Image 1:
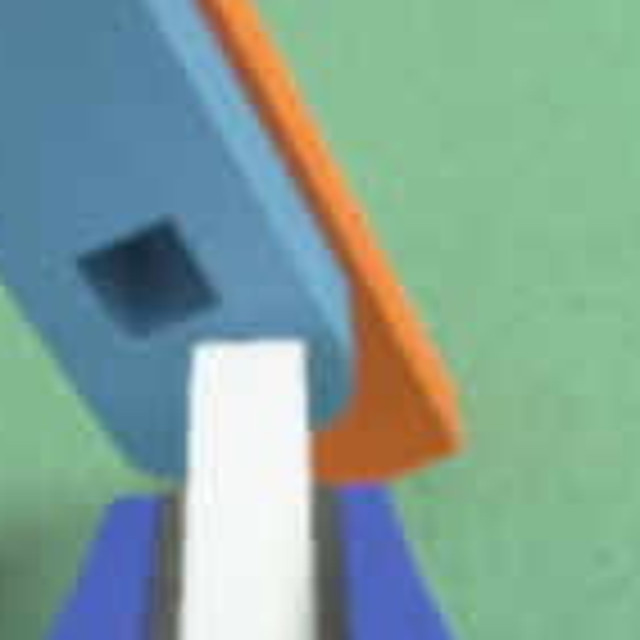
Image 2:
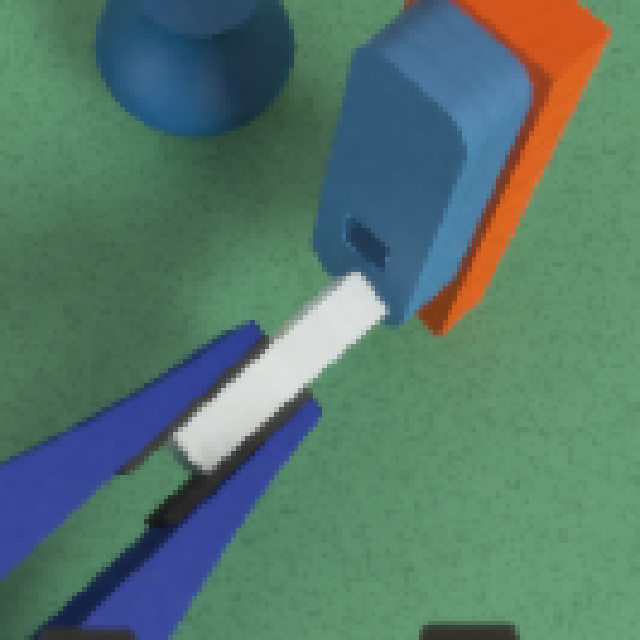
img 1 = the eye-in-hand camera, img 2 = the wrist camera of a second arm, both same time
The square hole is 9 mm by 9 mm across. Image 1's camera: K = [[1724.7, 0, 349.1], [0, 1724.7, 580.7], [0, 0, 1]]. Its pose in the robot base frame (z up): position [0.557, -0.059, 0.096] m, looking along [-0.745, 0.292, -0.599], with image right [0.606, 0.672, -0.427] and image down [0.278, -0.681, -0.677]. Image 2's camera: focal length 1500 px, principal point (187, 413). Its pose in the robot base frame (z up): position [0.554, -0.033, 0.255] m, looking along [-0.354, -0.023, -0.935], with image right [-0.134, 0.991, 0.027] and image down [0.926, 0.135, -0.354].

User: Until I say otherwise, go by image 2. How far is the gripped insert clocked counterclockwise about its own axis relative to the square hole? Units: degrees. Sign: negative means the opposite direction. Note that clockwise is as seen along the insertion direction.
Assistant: -24
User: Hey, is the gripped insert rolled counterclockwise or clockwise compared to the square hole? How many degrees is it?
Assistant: clockwise, 24 degrees
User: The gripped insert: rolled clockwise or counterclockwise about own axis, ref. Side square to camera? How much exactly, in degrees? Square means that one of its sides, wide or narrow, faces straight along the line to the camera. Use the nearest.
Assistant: Hard to tell from this view: probably between 38 degrees clockwise and 7 degrees counterclockwise. A closer look or another angle would help.
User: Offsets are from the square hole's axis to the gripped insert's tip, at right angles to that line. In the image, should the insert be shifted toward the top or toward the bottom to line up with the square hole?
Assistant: Toward the top
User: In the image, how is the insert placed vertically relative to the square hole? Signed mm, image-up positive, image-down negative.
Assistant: -6 mm
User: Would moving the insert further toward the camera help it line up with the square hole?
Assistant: Yes
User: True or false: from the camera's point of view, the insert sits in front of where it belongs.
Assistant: False
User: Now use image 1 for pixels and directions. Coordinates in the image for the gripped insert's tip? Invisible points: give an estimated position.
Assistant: (251, 384)
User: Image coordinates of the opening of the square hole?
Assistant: (148, 284)
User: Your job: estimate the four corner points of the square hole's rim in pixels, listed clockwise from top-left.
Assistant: (70, 262), (169, 217), (224, 306), (127, 348)
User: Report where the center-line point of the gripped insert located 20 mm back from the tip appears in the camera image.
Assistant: (252, 535)
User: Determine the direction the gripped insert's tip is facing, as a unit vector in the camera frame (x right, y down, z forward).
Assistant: [-0.05, -0.65, 0.76]
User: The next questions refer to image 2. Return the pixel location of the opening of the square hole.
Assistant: (364, 243)
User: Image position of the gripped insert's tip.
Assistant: (363, 292)
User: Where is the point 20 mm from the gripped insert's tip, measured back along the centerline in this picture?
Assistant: (279, 367)
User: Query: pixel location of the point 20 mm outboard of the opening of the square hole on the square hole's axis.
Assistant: (277, 319)
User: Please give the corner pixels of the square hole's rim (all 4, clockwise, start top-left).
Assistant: (348, 212), (388, 249), (380, 274), (341, 238)
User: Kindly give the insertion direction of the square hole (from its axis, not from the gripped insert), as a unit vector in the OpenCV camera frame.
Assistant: [0.73, -0.63, 0.26]
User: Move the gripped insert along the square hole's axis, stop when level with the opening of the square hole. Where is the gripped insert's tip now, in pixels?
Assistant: (369, 288)
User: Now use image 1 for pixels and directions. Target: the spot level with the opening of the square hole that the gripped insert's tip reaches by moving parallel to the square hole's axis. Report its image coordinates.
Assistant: (251, 375)
